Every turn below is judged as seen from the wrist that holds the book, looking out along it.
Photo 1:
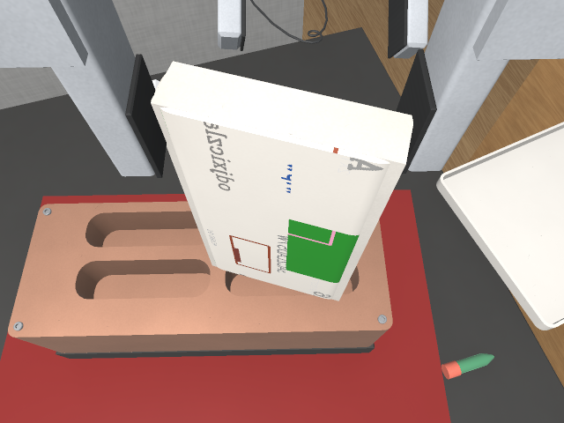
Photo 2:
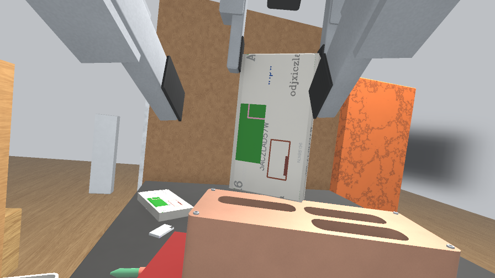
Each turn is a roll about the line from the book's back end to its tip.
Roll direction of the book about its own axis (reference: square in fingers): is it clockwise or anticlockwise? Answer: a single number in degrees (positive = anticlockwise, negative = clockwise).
-17

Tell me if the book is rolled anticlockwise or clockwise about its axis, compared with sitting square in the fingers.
Clockwise
